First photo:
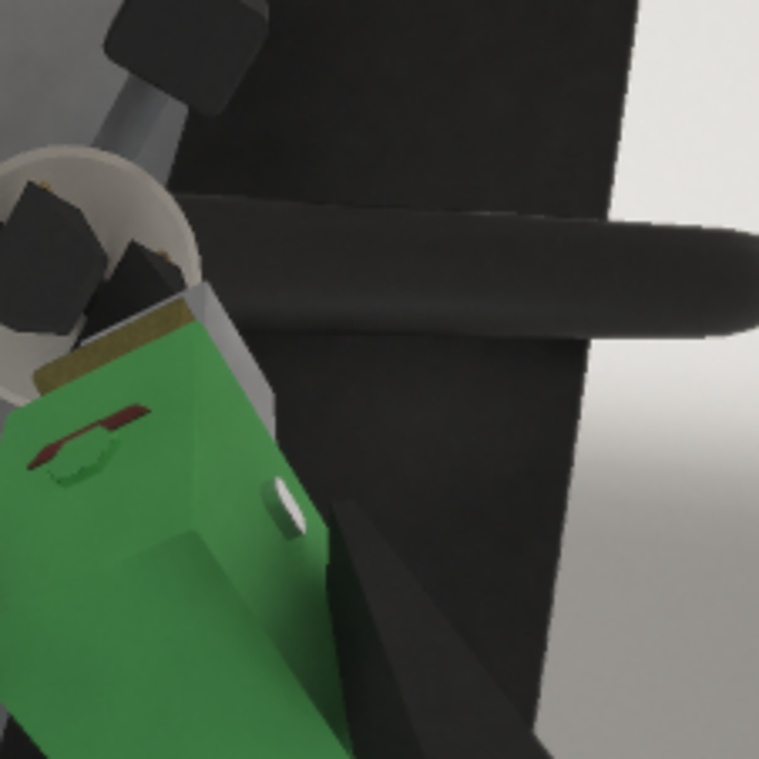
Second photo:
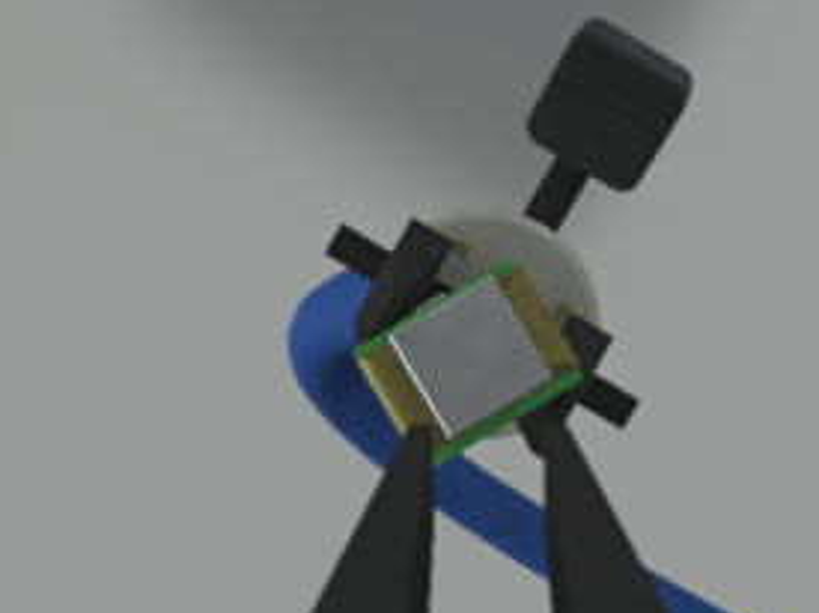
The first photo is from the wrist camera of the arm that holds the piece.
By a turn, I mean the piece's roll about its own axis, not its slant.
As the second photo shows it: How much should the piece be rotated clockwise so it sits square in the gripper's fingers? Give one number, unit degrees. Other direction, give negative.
-29
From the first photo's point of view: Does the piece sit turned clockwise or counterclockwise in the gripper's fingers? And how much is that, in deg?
29 degrees counterclockwise
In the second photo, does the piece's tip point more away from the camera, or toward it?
Toward
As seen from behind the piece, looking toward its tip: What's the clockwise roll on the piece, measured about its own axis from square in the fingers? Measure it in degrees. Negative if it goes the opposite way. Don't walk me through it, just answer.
-29
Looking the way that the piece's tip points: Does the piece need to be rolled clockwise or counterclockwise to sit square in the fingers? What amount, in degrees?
29 degrees clockwise
